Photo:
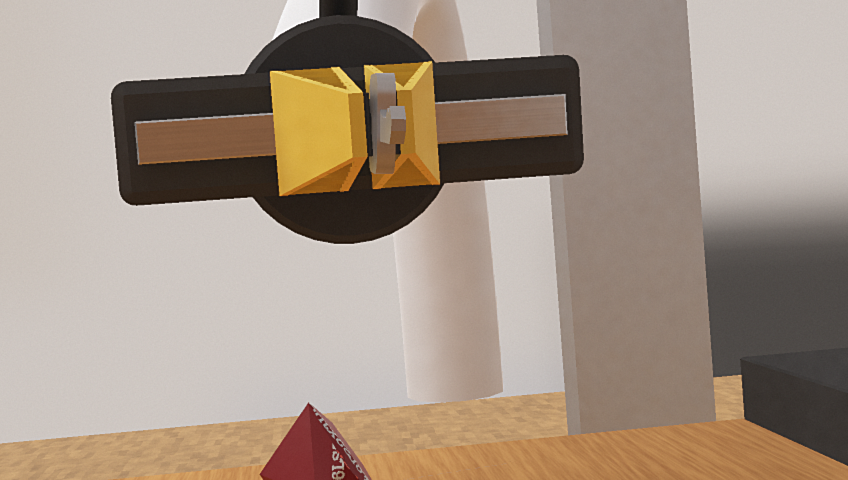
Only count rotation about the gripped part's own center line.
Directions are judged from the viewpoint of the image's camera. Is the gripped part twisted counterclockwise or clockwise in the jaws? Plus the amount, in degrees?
Clockwise, 4 deg
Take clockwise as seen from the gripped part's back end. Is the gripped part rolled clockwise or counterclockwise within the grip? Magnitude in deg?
Counterclockwise, 4 deg
